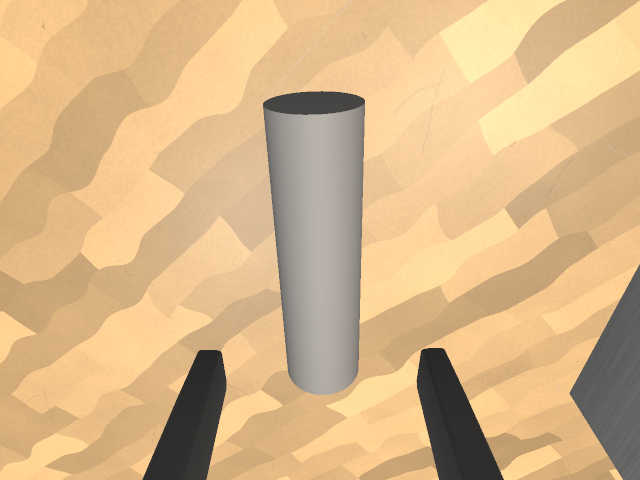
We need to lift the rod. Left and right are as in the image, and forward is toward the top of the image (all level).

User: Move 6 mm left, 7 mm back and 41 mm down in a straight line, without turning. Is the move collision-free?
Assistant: No.
